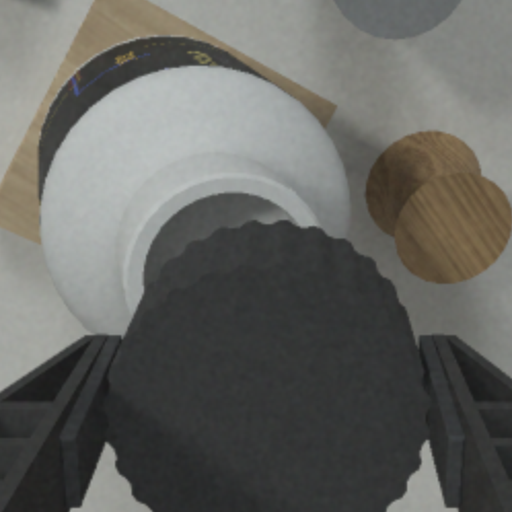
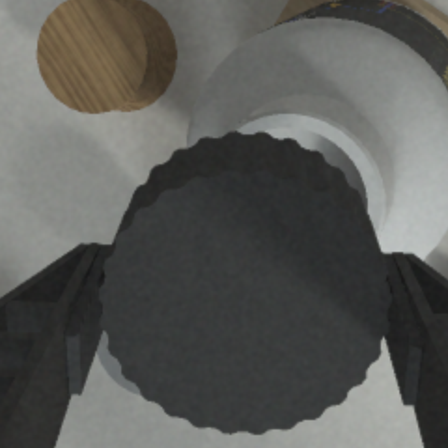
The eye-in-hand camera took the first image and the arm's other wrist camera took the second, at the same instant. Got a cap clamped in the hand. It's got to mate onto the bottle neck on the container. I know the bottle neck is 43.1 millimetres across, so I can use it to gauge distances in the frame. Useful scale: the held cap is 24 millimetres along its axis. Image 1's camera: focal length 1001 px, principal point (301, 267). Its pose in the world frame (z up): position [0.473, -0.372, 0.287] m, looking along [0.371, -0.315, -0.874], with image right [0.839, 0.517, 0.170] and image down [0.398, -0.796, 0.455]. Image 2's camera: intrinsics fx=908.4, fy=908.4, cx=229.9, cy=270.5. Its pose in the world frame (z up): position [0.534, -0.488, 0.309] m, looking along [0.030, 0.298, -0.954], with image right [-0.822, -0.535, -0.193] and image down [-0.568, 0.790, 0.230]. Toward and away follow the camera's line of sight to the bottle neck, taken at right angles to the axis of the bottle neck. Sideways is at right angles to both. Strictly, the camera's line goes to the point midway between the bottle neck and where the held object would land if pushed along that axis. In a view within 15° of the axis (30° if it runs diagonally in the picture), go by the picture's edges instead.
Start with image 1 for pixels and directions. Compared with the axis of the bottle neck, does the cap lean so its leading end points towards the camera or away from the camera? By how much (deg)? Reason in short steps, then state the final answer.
Leading end at (271, 356)
20 mm back along its center line: (267, 408)
If it were straight, that would be at (300, 409)
The difference has a component of 15.1 px towards the camera
At about 5.72 px/mm, that's 15.1 / 5.72 = 2.6 mm
Its rear end leans asin(2.6 / 20) = 7° that way, so its leading end points away from the camera
Final answer: 7° away
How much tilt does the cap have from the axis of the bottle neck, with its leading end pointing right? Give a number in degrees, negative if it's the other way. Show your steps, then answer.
Leading end at (271, 356)
20 mm back along its center line: (267, 408)
If it were straight, that would be at (300, 409)
The difference has a component of 28.2 px left
At about 6.61 px/mm, that's 28.2 / 6.61 = 4.3 mm
Its rear end leans asin(4.3 / 20) = 12° that way, so its leading end points right
Final answer: +12
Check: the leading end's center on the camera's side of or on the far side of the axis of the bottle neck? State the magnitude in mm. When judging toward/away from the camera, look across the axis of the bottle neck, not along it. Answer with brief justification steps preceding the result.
Image 1: leading end at (271, 356), bottle neck at (229, 275)
Image 2: leading end at (246, 256), bottle neck at (290, 204)
Let g be the gap along the axis, d the offset away from image 1's camera, and s the offset to the right in image 1
s ≈ -0.5 mm
In image 1 it looks 15.5 mm out along the axis: 0.38 g + 0.93 d = 15.5
In image 2 it looks 12.8 mm out along the axis: 0.36 g - 0.49 d + 0.8 s = 12.8
Solving: g = 38.1 mm, d = 1.1 mm
Final answer: 1.1 mm to the far side
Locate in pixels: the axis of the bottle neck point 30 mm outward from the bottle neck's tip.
(260, 331)
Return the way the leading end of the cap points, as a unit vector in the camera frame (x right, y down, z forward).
[0.00, -0.31, 0.95]
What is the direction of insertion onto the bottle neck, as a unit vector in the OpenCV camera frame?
[-0.25, -0.32, 0.91]
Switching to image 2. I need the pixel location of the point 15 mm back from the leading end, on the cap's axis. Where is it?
(245, 289)
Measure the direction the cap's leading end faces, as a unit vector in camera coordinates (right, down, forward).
[0.03, -0.40, 0.92]
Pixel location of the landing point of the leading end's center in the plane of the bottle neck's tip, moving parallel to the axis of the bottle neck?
(290, 199)
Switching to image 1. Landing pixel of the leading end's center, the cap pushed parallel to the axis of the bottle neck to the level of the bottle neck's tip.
(230, 281)
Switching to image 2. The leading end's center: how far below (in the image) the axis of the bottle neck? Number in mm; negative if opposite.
-1.2
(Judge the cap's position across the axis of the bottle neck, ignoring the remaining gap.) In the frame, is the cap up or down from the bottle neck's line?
It's up from the line in the frame.
